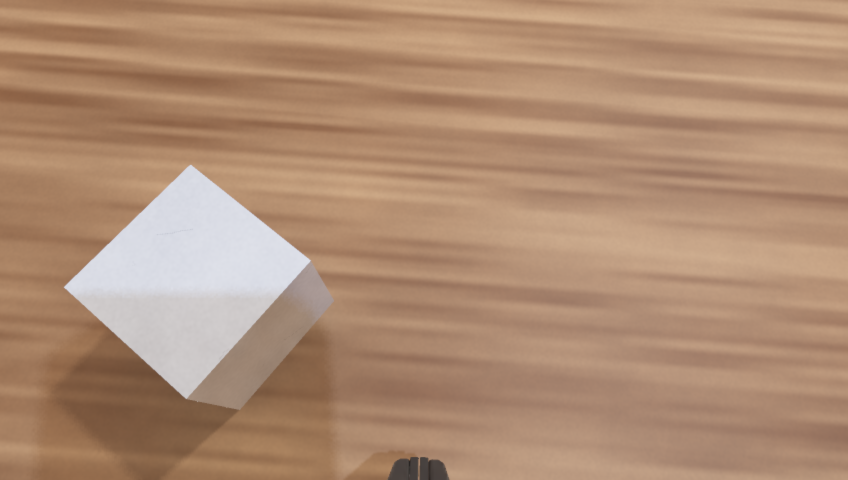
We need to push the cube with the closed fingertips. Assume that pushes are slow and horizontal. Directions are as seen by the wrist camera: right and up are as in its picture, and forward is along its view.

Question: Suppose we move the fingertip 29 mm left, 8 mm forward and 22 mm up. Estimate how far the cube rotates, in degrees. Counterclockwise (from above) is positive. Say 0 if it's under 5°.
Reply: 0
